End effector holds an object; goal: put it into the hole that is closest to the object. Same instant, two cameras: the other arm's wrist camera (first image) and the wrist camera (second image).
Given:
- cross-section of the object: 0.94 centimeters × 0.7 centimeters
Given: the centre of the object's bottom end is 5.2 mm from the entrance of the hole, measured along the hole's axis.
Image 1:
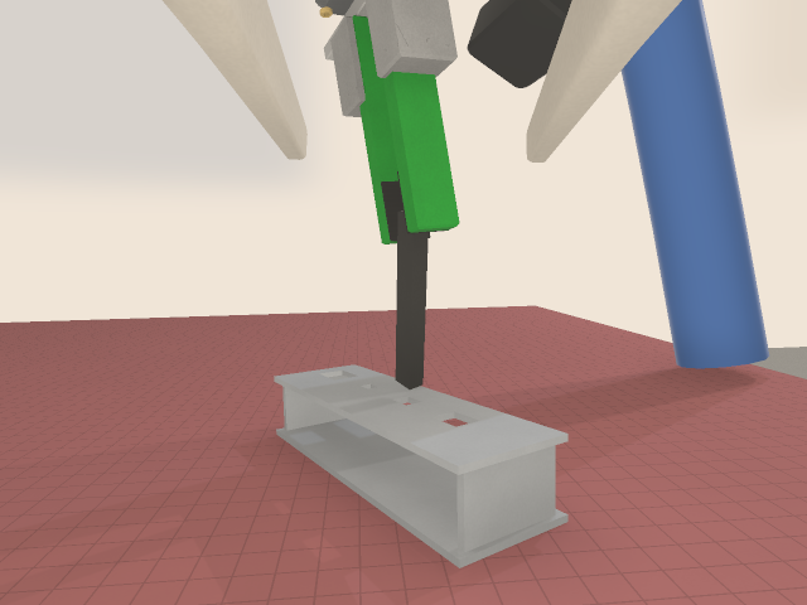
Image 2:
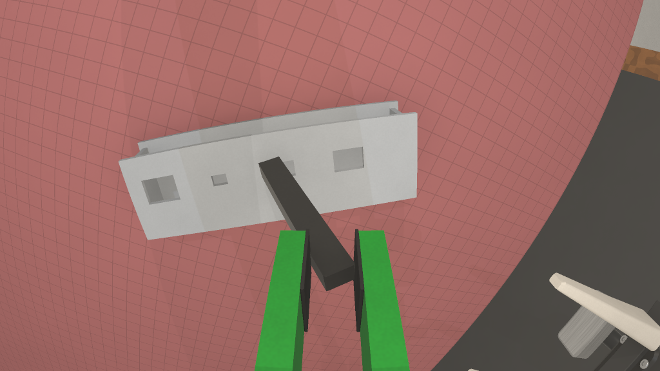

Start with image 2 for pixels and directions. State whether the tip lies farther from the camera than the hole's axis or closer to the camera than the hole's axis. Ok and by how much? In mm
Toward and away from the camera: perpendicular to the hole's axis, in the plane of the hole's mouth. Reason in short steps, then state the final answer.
Image 2: tip at [270, 166], hole at [283, 169]
Image 1: tip at [409, 383], hole at [407, 400]
Let g be the gap along the axis, d the offset away from image 2's camera, and s the offset to the right in image 2
s ≈ -6.0 mm
In image 2 it looks -1.9 mm out along the axis: 0.39 g + 0.92 d + 0.05 s = -1.9
In image 1 it looks 6.9 mm out along the axis: 0.97 g - 0.11 d - 0.24 s = 6.9
Solving: g = 5.2 mm, d = -3.9 mm
Answer: closer, 3.9 mm

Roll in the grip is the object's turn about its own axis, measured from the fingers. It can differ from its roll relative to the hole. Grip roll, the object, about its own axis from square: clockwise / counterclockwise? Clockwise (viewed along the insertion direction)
counterclockwise

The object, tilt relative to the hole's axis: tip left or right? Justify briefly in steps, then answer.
Tip at [270, 166]
50 mm back along its center line: [312, 234]
If it were straight, that would be at [269, 229]
The difference has a component of 43.4 px right
At about 3.21 px/mm, that's 43.4 / 3.21 = 13.5 mm
Its tail end leans asin(13.5 / 50) = 16° that way, so its tip points left
Answer: left

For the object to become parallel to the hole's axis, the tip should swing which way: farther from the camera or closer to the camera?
farther
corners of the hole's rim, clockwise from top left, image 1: [392, 399], [408, 396], [422, 401], [406, 405]
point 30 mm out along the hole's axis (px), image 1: [405, 325]
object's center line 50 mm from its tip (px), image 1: [412, 266]
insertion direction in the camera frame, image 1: [0.02, 1.00, 0.09]
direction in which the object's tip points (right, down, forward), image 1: [-0.02, 0.93, 0.37]
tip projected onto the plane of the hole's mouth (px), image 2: [270, 161]
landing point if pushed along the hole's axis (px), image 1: [409, 396]

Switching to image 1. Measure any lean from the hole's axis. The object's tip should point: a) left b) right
b

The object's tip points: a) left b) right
a
